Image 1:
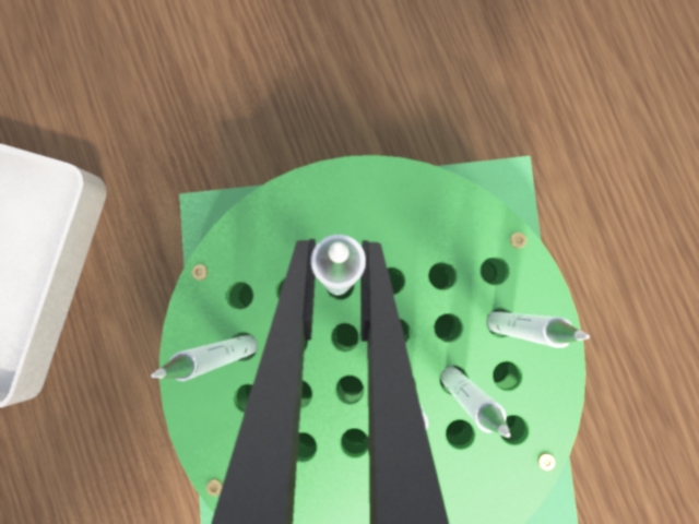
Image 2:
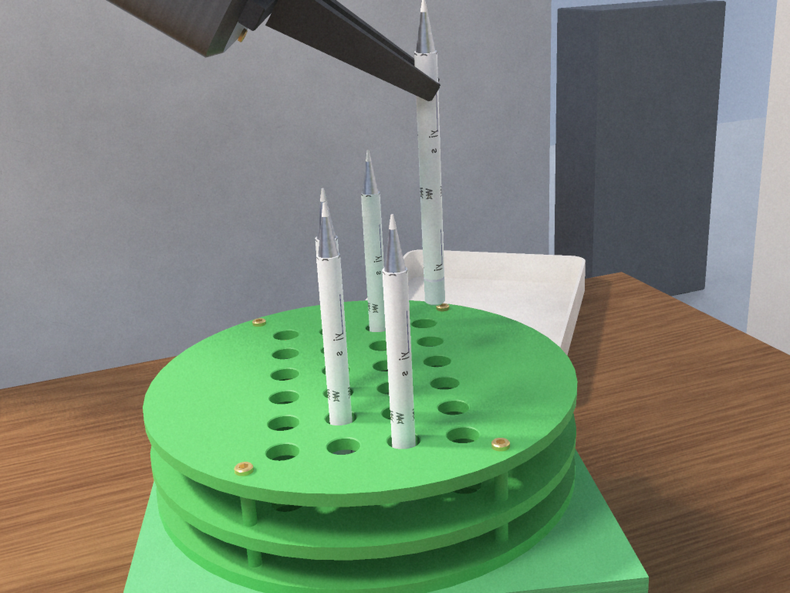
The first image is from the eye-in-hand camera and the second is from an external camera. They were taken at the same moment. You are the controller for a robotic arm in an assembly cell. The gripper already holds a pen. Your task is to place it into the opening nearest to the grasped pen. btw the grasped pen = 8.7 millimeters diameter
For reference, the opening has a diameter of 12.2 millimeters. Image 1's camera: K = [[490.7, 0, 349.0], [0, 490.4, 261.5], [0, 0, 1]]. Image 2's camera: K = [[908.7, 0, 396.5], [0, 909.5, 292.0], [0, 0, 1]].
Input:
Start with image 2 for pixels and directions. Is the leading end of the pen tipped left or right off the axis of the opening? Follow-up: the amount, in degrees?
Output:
0°

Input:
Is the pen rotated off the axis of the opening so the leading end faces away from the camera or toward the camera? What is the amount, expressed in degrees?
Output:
Away, 5°

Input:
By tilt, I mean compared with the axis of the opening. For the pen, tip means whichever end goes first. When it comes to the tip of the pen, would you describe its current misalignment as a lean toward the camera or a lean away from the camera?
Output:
Away

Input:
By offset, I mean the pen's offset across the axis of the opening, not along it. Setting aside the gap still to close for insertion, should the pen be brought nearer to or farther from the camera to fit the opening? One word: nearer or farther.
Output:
farther
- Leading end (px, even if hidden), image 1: [337, 283]
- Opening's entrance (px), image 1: [339, 285]
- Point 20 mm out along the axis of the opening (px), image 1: [336, 283]
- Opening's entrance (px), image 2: [437, 360]
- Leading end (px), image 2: [435, 302]
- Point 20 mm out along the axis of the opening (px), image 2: [435, 318]
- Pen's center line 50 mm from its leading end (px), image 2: [430, 190]
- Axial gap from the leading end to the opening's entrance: 27.9 mm
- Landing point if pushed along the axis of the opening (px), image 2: [437, 361]
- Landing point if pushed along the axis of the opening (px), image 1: [342, 285]

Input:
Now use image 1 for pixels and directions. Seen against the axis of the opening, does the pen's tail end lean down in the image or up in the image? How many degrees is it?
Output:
0°
